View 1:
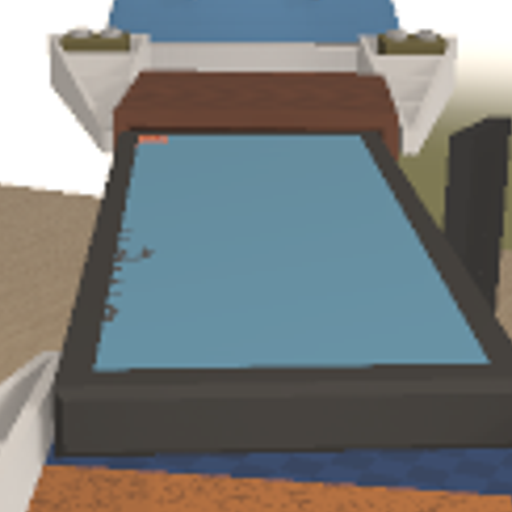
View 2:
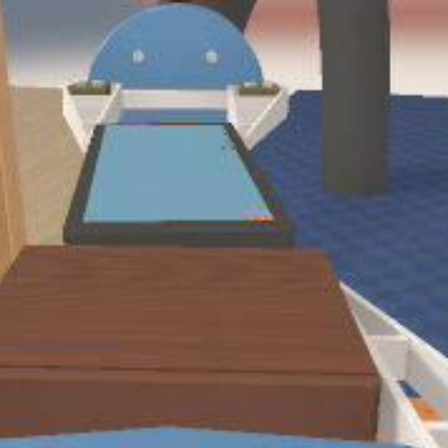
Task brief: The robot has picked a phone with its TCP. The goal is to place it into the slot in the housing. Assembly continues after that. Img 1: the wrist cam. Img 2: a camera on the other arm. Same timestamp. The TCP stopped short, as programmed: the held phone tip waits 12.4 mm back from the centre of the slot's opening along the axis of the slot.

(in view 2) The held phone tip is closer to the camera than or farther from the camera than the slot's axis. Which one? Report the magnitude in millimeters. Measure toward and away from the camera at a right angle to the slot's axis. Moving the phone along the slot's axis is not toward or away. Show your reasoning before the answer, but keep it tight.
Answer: View 2: tip at (179, 245), slot at (173, 286)
View 1: tip at (248, 149), slot at (255, 154)
Let g be the gap along the axis, d the offset away from view 2's camera, and s the offset to the right in view 2
s ≈ 0.6 mm
In view 2 it looks 8.4 mm out along the axis: 0.39 g - 0.92 d = 8.4
In view 1 it looks -0.7 mm out along the axis: 0.23 g + 0.95 d + 0.21 s = -0.7
Solving: g = 12.4 mm, d = -3.9 mm
Answer: Closer, 3.9 mm
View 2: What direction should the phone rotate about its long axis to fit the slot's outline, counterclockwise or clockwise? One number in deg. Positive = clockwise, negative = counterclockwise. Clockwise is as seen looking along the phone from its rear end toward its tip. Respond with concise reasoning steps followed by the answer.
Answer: Across its tip, its midline runs from (68, 246) to (290, 244)
Matched to the slot, that would run from (68, 246) to (290, 244)
So it's rolled about 0°
Answer: 0
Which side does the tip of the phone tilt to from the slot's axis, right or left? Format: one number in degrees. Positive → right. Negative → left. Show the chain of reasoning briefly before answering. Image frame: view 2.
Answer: Tip at (179, 245)
50 mm back along its center line: (170, 182)
If it were straight, that would be at (185, 182)
The difference has a component of 14.7 px left
At about 3.76 px/mm, that's 14.7 / 3.76 = 3.9 mm
Its rear end leans asin(3.9 / 50) = 4° that way, so its tip points right
Answer: +4
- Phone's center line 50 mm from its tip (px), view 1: (262, 226)
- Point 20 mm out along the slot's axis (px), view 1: (251, 179)
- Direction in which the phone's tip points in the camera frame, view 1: [-0.07, -0.27, 0.96]
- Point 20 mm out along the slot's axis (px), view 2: (176, 250)
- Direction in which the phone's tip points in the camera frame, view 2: [0.03, 0.29, -0.96]
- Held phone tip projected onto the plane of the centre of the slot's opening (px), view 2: (177, 267)
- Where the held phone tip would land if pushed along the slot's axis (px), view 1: (250, 134)
